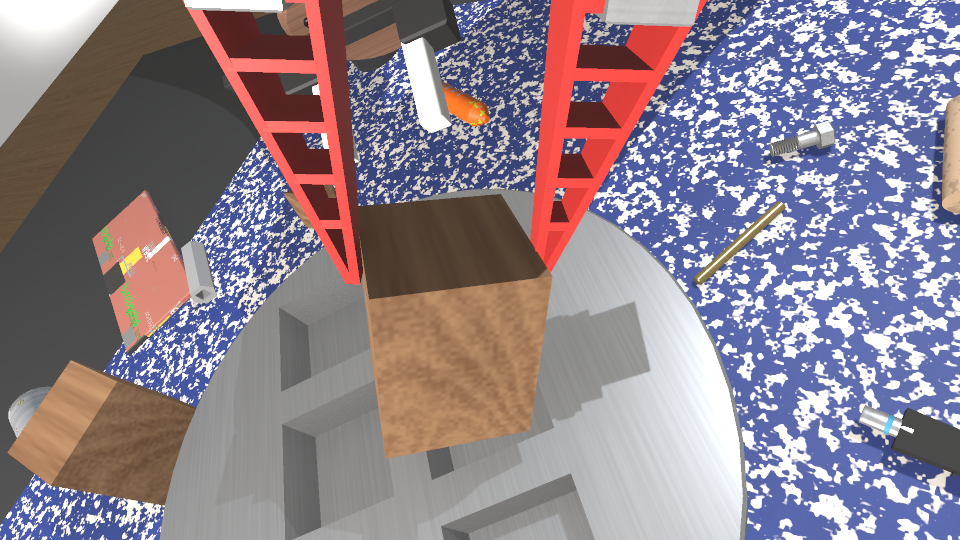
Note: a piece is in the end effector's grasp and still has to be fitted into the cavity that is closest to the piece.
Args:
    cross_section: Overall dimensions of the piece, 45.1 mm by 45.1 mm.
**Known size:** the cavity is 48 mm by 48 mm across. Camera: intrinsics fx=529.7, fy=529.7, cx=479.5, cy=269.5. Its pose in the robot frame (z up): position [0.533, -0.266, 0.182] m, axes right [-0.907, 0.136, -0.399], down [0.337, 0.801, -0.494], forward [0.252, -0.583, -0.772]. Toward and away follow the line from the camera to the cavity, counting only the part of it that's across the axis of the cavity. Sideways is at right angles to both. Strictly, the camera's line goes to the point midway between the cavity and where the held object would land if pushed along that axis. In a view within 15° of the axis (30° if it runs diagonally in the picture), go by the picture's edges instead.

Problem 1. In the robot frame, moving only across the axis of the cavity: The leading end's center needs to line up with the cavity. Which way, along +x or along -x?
-x
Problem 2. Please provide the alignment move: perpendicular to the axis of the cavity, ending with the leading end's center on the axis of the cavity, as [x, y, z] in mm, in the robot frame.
[-2.1, -5.5, 0.0]
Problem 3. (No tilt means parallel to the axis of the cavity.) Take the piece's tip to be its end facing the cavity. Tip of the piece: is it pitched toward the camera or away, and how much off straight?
Away, 5°
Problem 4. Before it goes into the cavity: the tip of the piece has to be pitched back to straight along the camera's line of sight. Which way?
Toward the lens
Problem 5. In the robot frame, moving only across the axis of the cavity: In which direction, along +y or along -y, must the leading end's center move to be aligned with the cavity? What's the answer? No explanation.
-y
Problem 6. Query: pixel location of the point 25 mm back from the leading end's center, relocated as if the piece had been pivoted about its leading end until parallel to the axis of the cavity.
(407, 362)
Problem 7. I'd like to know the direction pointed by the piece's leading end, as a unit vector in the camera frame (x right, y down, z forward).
[-0.04, 0.81, 0.58]
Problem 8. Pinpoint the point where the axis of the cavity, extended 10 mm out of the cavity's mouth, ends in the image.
(463, 384)
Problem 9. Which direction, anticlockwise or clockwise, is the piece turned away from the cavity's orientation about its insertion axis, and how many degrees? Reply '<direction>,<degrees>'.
anticlockwise,3
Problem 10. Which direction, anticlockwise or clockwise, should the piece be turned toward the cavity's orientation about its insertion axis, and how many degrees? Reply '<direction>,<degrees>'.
clockwise,3
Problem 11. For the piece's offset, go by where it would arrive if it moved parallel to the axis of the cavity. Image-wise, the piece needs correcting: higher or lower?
Higher
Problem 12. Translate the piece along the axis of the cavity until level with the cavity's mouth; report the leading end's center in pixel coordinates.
(471, 408)
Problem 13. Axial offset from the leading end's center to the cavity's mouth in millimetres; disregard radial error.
22 mm
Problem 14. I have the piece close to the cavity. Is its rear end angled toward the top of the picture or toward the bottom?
Top
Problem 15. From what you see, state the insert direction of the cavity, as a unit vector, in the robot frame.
[0.00, 0.00, -1.00]
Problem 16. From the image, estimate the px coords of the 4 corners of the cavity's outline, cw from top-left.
(408, 364), (513, 314), (554, 427), (431, 480)
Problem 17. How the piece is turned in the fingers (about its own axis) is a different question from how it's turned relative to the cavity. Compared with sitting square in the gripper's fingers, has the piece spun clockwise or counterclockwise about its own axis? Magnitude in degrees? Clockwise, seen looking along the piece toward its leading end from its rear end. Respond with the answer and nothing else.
12 degrees counterclockwise
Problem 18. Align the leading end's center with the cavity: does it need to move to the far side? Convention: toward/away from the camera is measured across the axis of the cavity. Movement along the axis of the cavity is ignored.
yes
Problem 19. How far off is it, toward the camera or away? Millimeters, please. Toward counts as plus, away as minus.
+3 mm
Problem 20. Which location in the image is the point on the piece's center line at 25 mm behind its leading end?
(445, 334)
